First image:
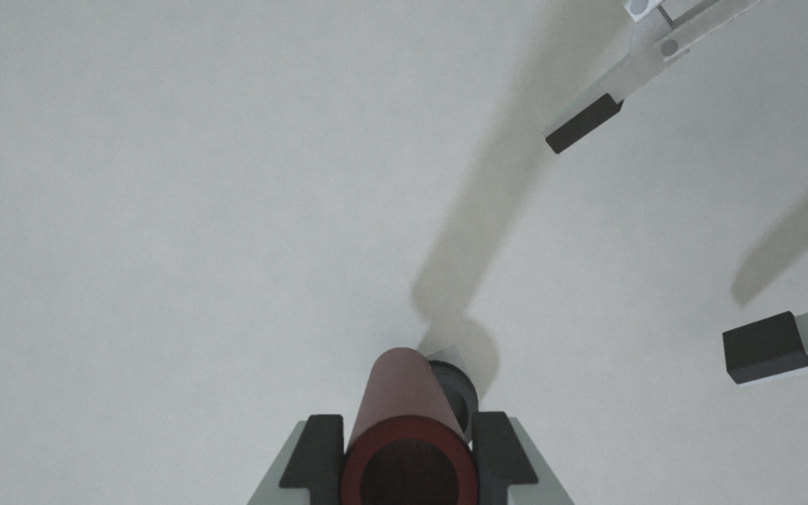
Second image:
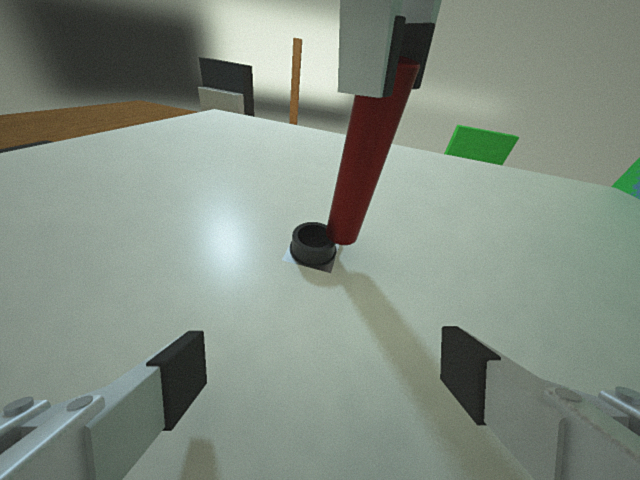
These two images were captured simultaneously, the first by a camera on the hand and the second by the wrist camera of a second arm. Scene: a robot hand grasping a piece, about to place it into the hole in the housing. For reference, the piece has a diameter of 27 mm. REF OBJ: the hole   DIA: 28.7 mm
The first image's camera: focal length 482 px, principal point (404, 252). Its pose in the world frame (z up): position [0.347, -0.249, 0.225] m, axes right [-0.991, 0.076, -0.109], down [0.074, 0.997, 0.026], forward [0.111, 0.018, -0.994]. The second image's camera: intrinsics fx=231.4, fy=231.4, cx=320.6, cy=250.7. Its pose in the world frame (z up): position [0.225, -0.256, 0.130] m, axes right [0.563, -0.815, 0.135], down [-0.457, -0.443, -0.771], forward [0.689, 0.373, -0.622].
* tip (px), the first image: (401, 379)
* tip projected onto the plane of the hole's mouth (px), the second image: (340, 237)
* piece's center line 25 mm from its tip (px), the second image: (348, 209)
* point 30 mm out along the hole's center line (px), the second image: (318, 205)
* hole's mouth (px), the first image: (435, 416)
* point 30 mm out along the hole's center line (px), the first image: (440, 441)
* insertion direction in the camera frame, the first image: [0.00, 0.02, 1.00]
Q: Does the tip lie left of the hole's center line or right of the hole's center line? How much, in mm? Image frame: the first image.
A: 12.7 mm left
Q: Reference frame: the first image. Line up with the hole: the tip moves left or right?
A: right
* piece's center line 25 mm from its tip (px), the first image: (402, 391)
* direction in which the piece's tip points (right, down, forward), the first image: [-0.02, 0.08, 1.00]
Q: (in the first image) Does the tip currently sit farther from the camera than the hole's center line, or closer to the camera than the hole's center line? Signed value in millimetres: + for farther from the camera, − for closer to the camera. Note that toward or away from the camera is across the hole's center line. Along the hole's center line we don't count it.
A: -18.2
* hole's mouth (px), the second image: (314, 235)
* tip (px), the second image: (341, 233)
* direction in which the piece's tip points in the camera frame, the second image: [-0.14, 0.66, 0.74]
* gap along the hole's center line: 4.2 mm
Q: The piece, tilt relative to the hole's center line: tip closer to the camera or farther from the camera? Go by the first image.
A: farther
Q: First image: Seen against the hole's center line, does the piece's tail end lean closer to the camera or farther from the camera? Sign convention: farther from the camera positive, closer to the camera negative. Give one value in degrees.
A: -3
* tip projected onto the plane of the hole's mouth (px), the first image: (401, 376)
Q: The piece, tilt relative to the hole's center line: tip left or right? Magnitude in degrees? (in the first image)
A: 1 deg left
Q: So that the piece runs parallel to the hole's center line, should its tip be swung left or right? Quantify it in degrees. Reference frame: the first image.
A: 1 deg right
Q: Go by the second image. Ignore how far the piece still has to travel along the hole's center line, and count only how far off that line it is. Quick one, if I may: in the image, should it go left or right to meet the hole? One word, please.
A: left
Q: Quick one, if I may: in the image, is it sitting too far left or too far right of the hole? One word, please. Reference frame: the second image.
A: right
